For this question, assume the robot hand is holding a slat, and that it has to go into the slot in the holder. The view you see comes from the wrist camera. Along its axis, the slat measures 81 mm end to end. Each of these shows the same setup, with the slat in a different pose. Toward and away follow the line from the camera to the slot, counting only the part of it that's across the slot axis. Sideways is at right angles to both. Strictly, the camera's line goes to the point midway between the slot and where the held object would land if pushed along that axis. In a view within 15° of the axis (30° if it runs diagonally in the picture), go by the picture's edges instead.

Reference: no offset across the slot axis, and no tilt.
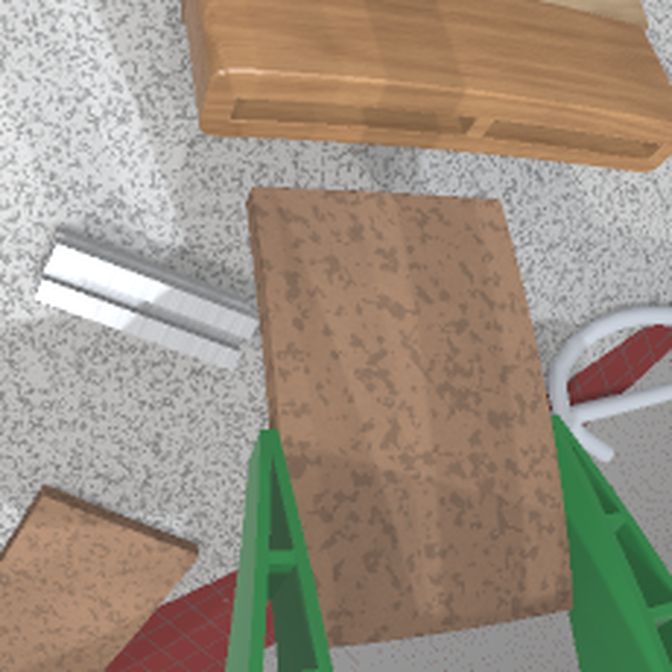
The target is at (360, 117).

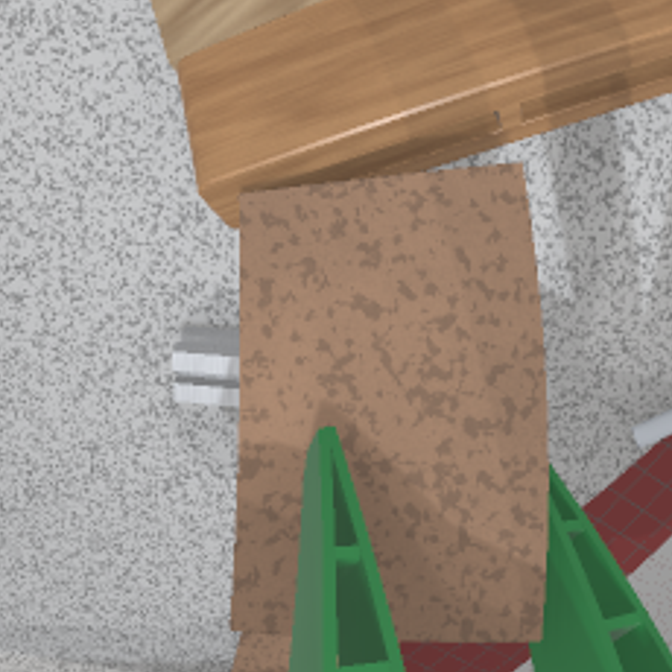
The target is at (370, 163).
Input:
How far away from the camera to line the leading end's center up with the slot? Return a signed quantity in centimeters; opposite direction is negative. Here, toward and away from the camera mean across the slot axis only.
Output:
+0.4

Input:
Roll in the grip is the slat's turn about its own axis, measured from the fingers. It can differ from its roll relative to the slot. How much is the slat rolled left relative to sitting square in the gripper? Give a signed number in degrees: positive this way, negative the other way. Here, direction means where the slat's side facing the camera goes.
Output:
+30

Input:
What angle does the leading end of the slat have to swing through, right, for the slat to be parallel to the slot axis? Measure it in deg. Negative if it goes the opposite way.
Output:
-11

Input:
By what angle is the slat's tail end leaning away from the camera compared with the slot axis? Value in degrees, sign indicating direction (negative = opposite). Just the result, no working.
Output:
+7

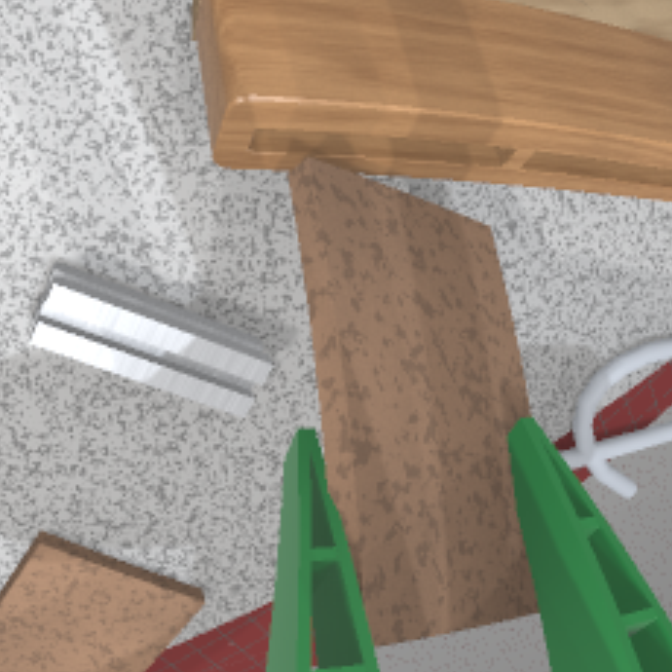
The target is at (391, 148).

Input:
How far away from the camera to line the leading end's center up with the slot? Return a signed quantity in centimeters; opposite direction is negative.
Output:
-1.1

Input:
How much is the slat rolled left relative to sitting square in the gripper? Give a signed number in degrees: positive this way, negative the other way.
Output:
-23

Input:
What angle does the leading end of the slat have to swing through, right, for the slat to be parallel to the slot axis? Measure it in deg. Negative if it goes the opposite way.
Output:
0

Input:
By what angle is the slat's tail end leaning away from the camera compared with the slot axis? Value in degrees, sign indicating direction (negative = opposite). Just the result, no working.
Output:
0

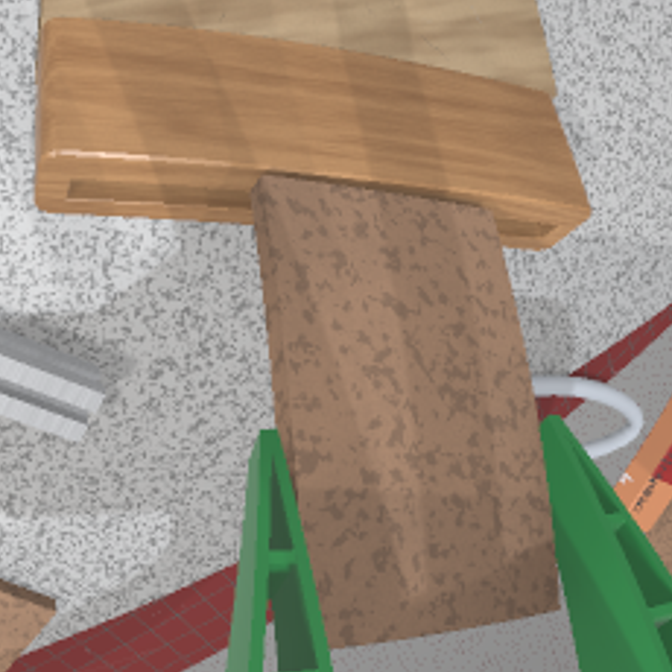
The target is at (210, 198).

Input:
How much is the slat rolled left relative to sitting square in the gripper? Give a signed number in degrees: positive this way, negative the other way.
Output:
-9

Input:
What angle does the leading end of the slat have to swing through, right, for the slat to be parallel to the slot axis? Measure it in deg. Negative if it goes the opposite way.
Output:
0

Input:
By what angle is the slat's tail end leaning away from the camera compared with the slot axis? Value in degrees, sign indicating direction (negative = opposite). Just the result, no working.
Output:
0

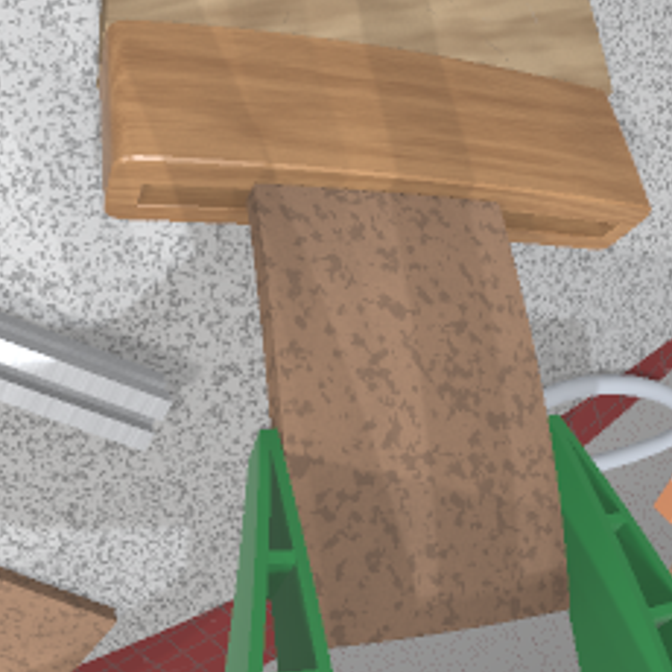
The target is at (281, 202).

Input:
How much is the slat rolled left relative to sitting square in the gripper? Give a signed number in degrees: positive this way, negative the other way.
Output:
-2

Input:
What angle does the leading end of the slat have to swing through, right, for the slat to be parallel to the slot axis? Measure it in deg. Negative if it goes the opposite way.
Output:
0

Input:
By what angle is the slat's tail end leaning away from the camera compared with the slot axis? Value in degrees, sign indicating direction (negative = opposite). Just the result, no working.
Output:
0

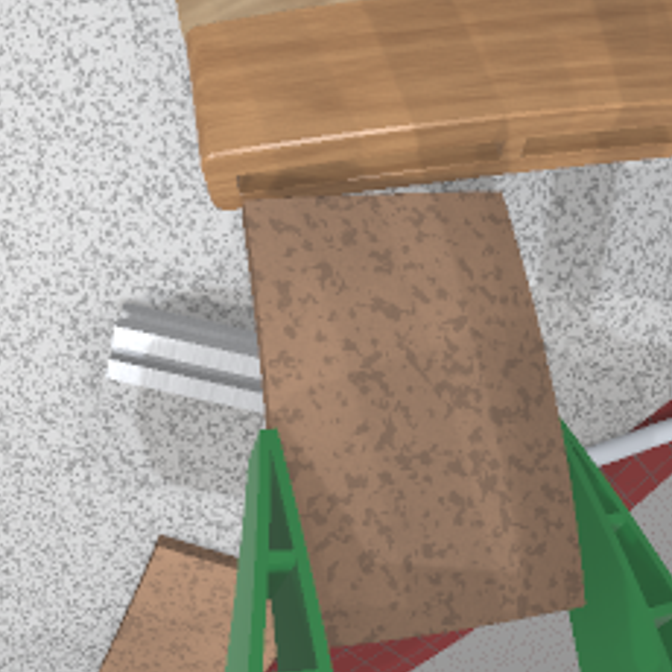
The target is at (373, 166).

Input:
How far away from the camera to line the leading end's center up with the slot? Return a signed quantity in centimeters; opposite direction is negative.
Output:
-0.3

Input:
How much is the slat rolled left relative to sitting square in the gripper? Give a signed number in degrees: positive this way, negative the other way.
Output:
+8

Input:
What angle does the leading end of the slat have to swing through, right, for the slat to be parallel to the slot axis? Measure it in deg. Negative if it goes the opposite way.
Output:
+1

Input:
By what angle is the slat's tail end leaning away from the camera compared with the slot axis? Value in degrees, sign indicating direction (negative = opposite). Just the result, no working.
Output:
-1

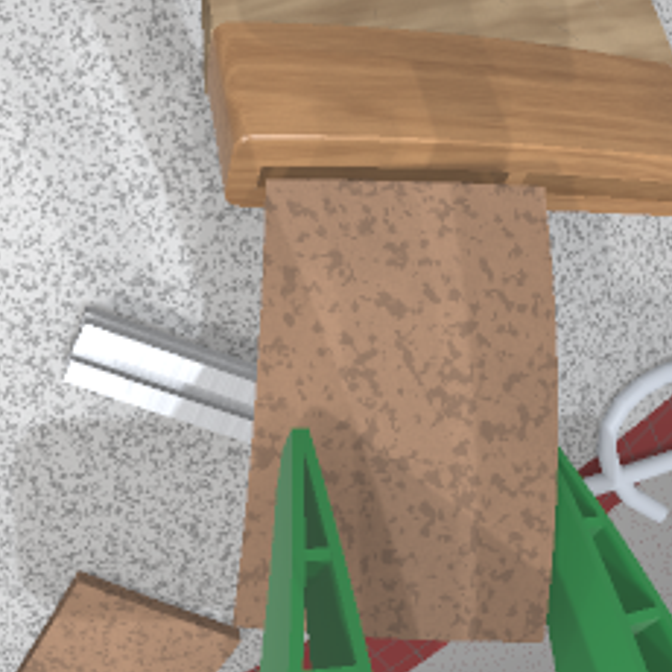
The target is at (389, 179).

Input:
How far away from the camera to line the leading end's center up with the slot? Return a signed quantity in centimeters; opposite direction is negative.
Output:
+0.7

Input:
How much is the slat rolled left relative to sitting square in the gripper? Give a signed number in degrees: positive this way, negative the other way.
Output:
+19

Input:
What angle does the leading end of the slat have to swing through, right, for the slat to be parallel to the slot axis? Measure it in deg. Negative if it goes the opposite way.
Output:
-13

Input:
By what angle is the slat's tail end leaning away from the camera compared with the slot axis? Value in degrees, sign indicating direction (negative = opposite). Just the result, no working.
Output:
+9

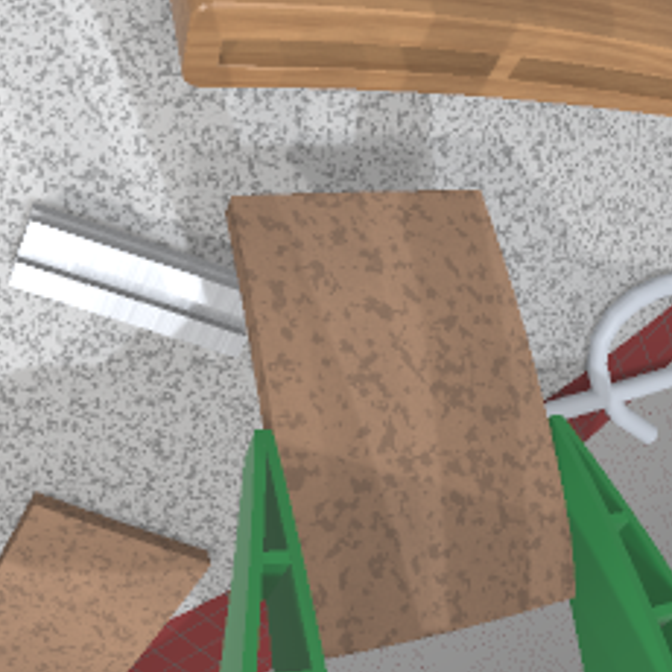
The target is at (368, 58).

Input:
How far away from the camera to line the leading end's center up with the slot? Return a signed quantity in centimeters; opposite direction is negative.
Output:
-2.1

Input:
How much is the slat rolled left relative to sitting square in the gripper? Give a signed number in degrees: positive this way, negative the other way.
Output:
0

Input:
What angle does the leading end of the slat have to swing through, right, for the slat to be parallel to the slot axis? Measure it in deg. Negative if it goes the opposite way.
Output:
+2

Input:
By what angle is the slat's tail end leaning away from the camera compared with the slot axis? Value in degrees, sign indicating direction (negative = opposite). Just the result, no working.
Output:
+1
